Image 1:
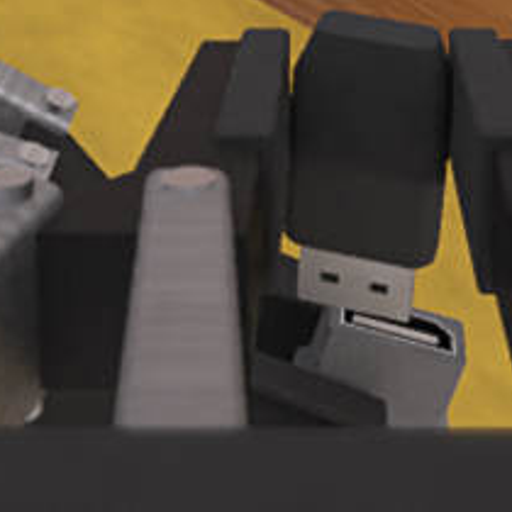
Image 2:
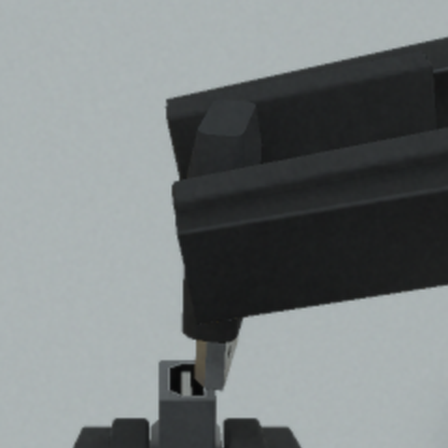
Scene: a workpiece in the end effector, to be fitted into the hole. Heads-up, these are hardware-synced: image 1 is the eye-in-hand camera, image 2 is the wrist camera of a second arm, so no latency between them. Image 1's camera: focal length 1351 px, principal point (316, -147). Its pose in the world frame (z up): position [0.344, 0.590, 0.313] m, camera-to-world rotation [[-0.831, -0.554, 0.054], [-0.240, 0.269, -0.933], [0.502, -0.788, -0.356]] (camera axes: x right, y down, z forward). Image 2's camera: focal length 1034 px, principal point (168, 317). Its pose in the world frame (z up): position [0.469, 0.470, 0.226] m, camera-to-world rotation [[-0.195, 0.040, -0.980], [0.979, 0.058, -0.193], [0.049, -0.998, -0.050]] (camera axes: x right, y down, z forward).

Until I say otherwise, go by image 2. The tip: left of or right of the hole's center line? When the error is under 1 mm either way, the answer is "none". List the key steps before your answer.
Tip at (215, 364), hole at (186, 379)
Gap along the axis ≈ 5.0 mm
Pushed straight in, it lands at (215, 395)
Its miss has a component of 29.2 px right
Scale that way ≈ 6.57 px/mm
Offset = 29.2 / 6.57 = 4.4 mm
Answer: Right
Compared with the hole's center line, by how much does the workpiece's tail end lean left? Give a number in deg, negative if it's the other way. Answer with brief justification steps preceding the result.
Tip at (215, 364)
30 mm back along its center line: (224, 173)
If it were straight, that would be at (218, 160)
The difference has a component of 5.5 px right
At about 7.36 px/mm, that's 5.5 / 7.36 = 0.7 mm
Its tail end leans asin(0.7 / 30) = 1° that way, so its tip points left
Answer: -1
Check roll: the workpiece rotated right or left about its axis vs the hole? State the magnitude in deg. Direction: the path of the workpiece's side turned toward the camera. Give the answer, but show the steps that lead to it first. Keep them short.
Across its tip, its midline runs from (200, 362) to (230, 366)
Matched to the hole, that would run from (200, 363) to (231, 364)
So it's rolled about 12° left
Answer: Left, 12 degrees
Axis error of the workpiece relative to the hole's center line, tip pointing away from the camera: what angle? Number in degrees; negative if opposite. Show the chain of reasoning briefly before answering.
If it were straight, the workpiece would be seen about 71° from end-on
It's seen about 58° from end-on
Its tail end leans 71 - 58 = 13° toward the camera, so its tip points away from the camera
Answer: 13
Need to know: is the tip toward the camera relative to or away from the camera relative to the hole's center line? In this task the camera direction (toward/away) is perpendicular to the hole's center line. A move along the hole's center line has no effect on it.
Toward
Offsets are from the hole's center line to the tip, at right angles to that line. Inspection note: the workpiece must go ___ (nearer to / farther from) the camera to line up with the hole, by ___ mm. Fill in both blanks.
Farther from, 7.0 mm
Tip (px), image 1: (355, 300)
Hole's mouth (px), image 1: (398, 324)
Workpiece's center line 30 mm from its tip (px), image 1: (373, 89)
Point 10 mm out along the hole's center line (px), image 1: (422, 262)
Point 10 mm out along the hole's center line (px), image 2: (186, 317)
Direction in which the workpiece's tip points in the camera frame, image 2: [-0.02, 0.87, 0.50]
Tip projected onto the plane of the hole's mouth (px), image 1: (344, 331)
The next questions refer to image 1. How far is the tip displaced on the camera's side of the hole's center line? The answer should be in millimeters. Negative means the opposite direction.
5.7
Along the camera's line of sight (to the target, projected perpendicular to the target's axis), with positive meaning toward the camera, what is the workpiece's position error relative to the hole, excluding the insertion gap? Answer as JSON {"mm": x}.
{"mm": 5.7}
